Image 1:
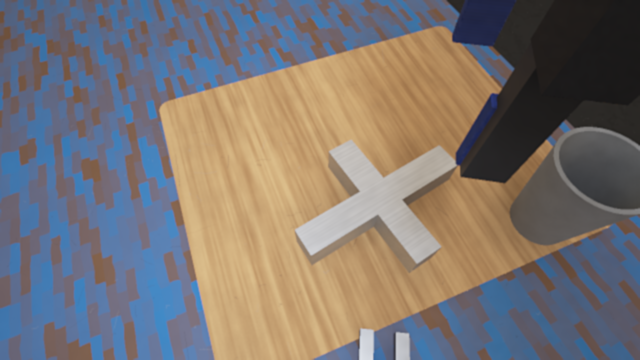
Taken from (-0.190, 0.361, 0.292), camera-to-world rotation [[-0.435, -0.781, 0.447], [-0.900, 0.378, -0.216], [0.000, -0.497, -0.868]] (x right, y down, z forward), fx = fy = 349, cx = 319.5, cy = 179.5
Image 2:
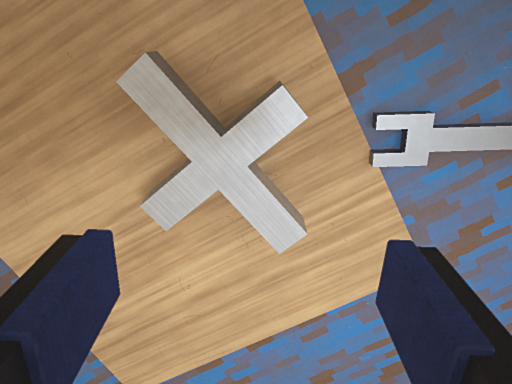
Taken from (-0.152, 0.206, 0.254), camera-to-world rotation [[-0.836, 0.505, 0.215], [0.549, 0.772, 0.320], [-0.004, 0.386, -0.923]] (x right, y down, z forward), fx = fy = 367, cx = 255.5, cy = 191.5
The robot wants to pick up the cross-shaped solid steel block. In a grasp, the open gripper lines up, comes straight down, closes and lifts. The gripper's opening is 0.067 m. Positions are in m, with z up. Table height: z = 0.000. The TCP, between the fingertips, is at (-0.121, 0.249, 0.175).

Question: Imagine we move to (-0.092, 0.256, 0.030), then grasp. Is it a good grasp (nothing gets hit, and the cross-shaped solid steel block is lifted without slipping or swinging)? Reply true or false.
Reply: false

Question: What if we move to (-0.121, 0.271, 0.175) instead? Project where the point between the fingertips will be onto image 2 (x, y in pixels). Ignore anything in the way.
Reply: (292, 322)

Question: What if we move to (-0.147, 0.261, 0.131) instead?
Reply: (329, 186)

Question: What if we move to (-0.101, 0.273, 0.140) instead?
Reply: (244, 282)

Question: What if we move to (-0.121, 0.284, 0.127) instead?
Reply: (298, 259)
